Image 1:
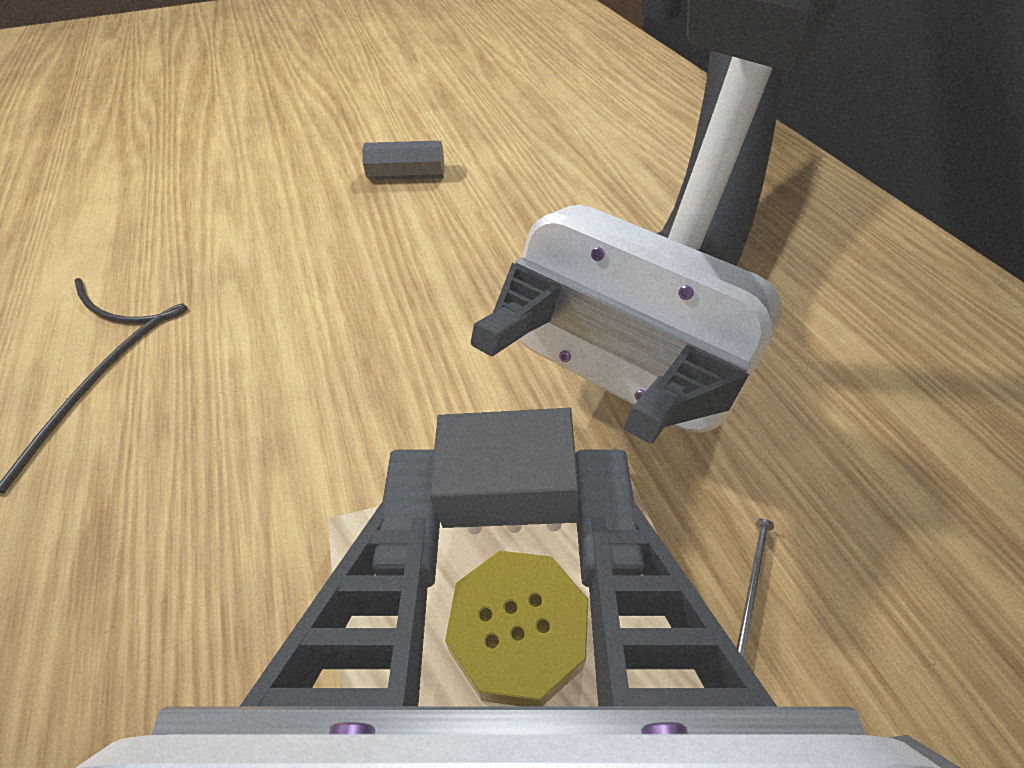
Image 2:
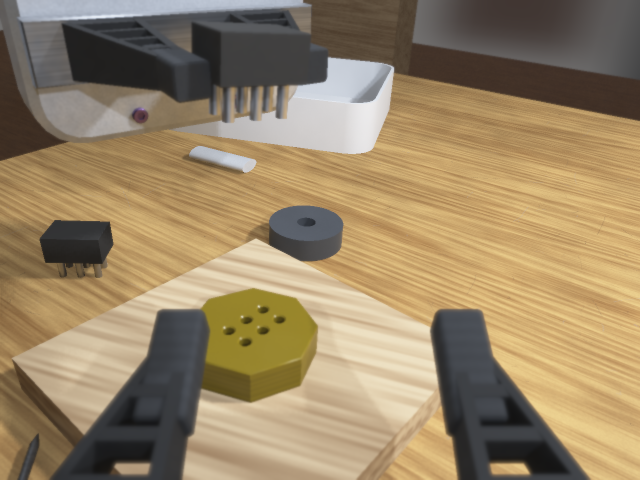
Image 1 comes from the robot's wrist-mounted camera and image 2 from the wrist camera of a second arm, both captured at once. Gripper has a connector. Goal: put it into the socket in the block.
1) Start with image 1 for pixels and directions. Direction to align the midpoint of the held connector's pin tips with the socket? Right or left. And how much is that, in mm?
left, 0.8 mm

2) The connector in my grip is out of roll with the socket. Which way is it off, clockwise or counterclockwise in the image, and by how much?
Clockwise, by 15°.

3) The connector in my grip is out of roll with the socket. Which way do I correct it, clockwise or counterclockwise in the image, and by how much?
Counterclockwise, by 15°.

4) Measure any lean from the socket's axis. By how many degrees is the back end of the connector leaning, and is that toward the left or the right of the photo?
4°, toward the left.

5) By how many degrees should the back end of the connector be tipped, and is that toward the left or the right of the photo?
4°, toward the right.

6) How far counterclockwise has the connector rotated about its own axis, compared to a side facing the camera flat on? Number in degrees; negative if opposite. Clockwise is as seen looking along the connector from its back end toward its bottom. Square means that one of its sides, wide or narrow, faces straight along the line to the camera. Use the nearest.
-9

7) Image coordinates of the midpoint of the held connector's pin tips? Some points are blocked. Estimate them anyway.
(513, 507)

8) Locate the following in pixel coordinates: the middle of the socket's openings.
(514, 619)

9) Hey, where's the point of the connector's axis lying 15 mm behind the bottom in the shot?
(507, 470)

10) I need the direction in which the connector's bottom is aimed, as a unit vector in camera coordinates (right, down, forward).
[0.09, 0.64, 0.77]

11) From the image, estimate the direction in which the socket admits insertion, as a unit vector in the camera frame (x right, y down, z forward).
[0.02, 0.65, 0.76]

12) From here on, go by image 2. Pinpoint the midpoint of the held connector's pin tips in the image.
(248, 115)

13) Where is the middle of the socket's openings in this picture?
(254, 324)

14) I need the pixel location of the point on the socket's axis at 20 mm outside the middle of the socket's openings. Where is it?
(253, 275)

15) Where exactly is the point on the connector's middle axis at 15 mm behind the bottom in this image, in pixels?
(250, 58)

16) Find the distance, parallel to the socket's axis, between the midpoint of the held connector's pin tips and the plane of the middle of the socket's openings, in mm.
72.7 mm

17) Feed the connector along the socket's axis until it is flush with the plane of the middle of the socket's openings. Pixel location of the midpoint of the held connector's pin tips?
(251, 324)

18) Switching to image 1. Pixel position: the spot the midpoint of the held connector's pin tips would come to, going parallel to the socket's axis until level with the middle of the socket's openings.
(517, 621)

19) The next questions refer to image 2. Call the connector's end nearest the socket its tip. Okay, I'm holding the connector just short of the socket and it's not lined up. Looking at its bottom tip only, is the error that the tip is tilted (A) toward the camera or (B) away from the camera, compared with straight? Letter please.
A

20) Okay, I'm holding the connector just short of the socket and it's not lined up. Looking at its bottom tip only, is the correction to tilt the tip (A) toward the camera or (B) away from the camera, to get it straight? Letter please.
B
